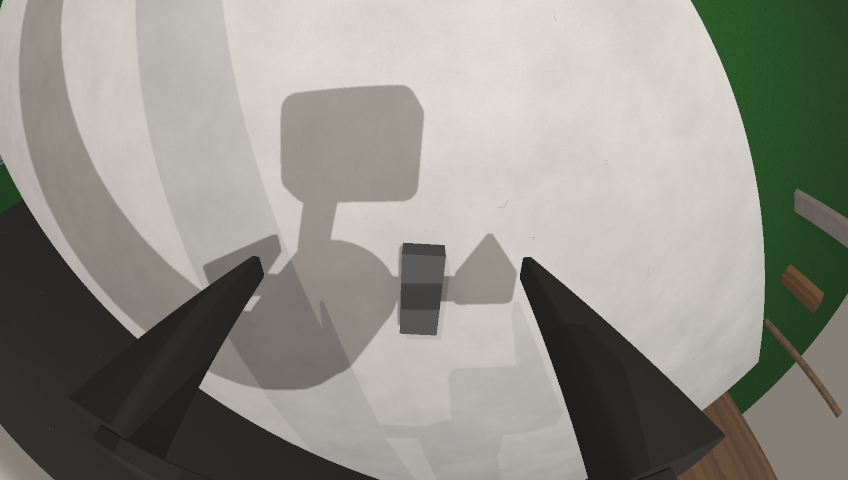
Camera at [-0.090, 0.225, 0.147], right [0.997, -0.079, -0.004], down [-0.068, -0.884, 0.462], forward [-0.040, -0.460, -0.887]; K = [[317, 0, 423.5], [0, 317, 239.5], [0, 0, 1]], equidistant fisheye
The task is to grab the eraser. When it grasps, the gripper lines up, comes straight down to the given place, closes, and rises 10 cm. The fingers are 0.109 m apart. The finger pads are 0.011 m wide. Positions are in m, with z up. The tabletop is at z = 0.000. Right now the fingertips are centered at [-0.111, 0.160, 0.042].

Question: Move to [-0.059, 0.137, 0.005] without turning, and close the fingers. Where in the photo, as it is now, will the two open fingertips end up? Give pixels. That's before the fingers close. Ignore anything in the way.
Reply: [394, 260] and [587, 258]

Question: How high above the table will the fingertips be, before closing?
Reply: 0.005 m

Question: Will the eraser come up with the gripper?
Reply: No

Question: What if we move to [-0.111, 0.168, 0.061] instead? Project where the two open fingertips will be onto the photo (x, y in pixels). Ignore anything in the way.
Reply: [235, 272] and [536, 275]

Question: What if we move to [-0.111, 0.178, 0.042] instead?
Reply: [248, 226] and [524, 225]
